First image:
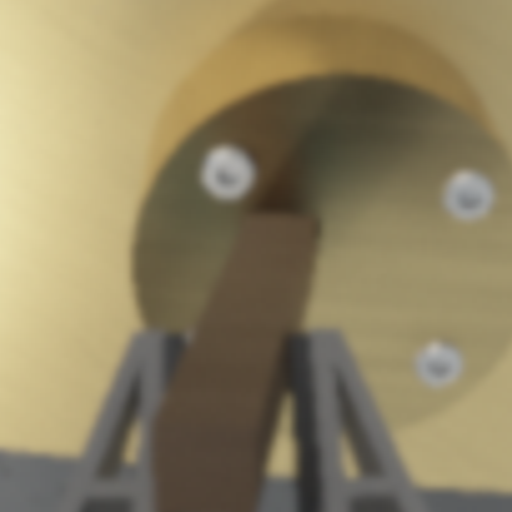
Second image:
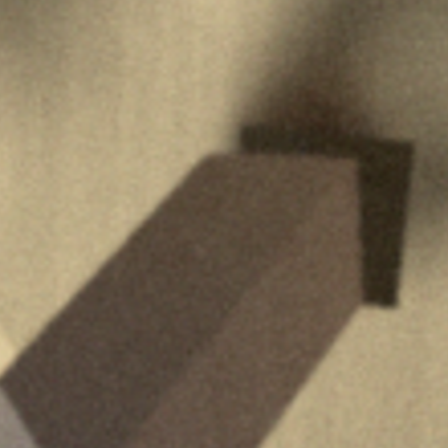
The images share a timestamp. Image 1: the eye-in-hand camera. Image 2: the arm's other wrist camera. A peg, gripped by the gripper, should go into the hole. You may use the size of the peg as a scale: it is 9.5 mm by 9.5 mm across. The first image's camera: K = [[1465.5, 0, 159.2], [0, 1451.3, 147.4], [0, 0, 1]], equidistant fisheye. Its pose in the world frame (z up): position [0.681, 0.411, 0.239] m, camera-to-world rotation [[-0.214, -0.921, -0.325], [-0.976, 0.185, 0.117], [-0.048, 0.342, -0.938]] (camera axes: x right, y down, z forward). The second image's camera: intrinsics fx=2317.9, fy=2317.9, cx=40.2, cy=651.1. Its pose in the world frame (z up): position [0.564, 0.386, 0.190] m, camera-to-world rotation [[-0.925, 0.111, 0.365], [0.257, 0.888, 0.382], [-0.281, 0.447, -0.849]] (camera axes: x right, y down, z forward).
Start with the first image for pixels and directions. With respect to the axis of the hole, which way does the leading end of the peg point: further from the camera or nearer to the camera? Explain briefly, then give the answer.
Leading end at [281, 247]
50 mm back along its center line: [238, 372]
If it were straight, that would be at [293, 433]
The difference has a component of 60.5 px nearer to the camera
At about 7.99 px/mm, that's 60.5 / 7.99 = 7.6 mm
Its back end leans asin(7.6 / 50) = 9° that way, so its leading end points further from the camera
So: Further
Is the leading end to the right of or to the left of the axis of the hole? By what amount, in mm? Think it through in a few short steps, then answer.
Leading end at [281, 247], hole at [279, 250]
Gap along the axis ≈ 2.7 mm
Pushed straight in, it lands at [280, 239]
Its miss has a component of 1.6 px to the right
Scale that way ≈ 7.12 px/mm
Offset = 1.6 / 7.12 = 0.2 mm
So: Right, 0.2 mm
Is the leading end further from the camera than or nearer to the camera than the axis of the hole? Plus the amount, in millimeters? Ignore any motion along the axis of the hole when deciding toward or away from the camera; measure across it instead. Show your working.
The first image: leading end at [281, 247], hole at [279, 250]
The second image: leading end at [284, 228], hole at [320, 217]
Let g be the gap along the axis, d the offset away from the first image's camera, and s the offset to the right in the first image
s ≈ 0.2 mm
In the first image it looks -0.4 mm out along the axis: 0.41 g + 0.91 d = -0.4
In the second image it looks 1.7 mm out along the axis: 0.33 g - 0.56 d - 0.76 s = 1.7
Solving: g = 2.8 mm, d = -1.7 mm
So: Nearer, 1.7 mm
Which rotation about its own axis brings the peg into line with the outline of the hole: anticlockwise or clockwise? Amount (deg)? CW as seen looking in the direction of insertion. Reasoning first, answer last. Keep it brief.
Across its leading end, its midline runs from [247, 246] to [315, 248]
Matched to the hole, that would run from [247, 242] to [315, 252]
So it's rolled about 6° anticlockwise
So: Clockwise, 6°
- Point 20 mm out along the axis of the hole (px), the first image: [284, 313]
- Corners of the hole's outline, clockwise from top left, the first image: [245, 212], [322, 219], [313, 288], [237, 281]
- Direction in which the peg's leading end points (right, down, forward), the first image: [0.17, -0.20, 0.96]
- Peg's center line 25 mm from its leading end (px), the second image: [132, 416]
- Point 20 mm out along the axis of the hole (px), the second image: [254, 322]
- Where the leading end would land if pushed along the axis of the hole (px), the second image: [293, 215]
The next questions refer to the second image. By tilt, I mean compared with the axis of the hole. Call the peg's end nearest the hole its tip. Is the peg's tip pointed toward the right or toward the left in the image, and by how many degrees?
Toward the right, 8°
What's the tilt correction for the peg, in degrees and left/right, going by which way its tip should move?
8° left
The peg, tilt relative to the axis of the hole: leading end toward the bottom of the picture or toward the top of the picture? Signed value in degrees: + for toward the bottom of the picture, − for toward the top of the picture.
-7
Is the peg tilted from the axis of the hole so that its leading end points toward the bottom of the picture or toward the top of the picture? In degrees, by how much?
Up, 7°
